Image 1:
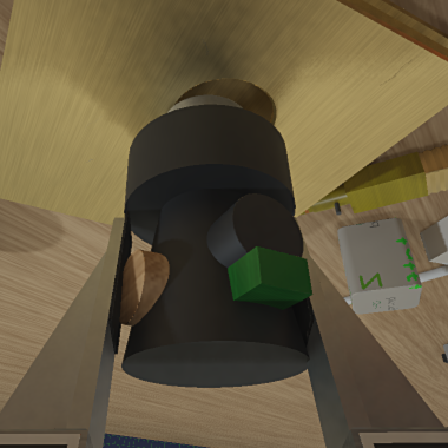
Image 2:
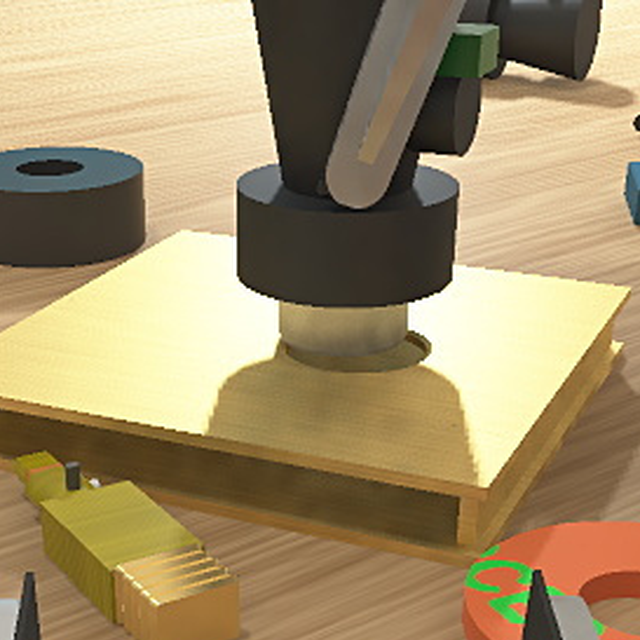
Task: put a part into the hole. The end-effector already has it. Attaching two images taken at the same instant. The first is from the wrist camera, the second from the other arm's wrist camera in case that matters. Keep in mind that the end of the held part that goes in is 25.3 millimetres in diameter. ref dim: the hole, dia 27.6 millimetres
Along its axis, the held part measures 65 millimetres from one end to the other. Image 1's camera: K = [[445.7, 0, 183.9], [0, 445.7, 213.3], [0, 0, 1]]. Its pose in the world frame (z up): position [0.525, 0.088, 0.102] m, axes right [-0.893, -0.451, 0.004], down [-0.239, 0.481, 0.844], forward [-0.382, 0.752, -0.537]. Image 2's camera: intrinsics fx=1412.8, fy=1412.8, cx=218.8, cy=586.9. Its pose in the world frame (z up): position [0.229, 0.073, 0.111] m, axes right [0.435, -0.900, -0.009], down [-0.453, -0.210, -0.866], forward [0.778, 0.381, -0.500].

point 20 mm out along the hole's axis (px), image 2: (361, 243)
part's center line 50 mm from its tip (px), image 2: (351, 67)
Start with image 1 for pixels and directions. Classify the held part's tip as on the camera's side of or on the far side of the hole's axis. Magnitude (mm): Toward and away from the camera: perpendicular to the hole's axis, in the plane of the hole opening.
far side, 2.0 mm
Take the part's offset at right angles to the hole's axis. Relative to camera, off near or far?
Far
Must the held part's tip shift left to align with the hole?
no
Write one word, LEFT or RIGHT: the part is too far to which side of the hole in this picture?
LEFT
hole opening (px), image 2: (356, 345)
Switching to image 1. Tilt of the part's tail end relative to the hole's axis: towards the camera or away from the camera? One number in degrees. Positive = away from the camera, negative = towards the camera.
0
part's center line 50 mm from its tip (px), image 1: (212, 296)
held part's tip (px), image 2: (342, 335)
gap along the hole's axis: 0.5 mm
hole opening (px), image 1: (223, 120)
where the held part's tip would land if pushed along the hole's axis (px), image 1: (205, 126)
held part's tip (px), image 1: (205, 127)
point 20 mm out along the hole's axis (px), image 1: (227, 178)
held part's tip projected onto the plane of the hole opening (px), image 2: (341, 337)
